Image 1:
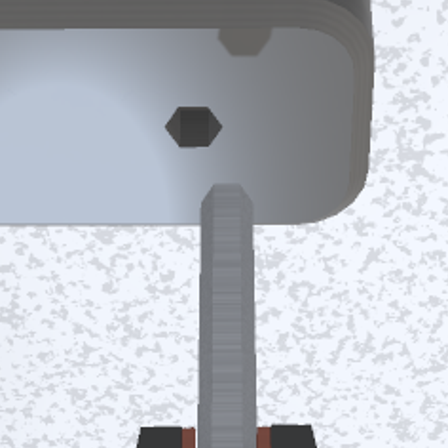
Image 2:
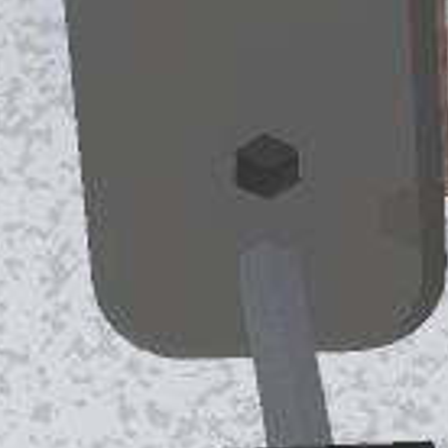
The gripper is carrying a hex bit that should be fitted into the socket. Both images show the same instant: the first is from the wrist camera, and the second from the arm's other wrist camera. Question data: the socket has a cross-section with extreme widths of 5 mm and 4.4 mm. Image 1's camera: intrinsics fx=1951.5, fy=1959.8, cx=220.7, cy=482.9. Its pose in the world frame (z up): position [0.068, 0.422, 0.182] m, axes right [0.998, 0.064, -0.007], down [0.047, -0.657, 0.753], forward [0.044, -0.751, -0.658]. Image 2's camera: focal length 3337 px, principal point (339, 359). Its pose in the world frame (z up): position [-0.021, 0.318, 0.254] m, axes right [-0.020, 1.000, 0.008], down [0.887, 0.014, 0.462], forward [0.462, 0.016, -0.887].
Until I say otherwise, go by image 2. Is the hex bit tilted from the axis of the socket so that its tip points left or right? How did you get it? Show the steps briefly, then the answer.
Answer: Tip at (268, 268)
20 mm back along its center line: (294, 413)
If it were straight, that would be at (264, 413)
The difference has a component of 29.4 px right
At about 16.73 px/mm, that's 29.4 / 16.73 = 1.8 mm
Its back end leans asin(1.8 / 20) = 5° that way, so its tip points left
=> left

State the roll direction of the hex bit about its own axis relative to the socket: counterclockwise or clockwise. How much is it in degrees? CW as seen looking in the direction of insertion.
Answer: 0°

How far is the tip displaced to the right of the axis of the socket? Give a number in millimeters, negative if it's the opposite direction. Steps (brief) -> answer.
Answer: Tip at (268, 268), socket at (266, 166)
Gap along the axis ≈ 9.7 mm
Pushed straight in, it lands at (270, 205)
Its miss has a component of 5.0 px right
Scale that way ≈ 14.83 px/mm
Offset = 5.0 / 14.83 = 0.3 mm
=> 0.3

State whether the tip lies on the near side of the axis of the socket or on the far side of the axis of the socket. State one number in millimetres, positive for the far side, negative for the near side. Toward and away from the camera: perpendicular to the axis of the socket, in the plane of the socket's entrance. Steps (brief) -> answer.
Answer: Image 2: tip at (268, 268), socket at (266, 166)
Image 1: tip at (226, 201), socket at (193, 127)
Let g be the gap along the axis, d the offset away from image 2's camera, and s the offset to the right in image 2
s ≈ 0.3 mm
In image 2 it looks 6.6 mm out along the axis: 0.41 g + 0.91 d = 6.6
In image 1 it looks 5.9 mm out along the axis: 0.62 g + 0.04 d - 0.78 s = 5.9
Solving: g = 9.7 mm, d = 2.9 mm
=> 2.9
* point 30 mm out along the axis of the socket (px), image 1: (187, 379)
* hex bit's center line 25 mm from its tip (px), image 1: (227, 402)
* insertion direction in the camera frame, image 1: [0.01, -0.75, 0.66]
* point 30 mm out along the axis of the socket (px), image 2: (260, 373)
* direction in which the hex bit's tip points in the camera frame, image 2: [-0.10, -0.46, 0.88]
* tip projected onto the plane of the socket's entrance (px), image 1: (227, 126)

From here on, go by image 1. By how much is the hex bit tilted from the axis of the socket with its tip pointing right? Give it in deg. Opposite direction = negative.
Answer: 0
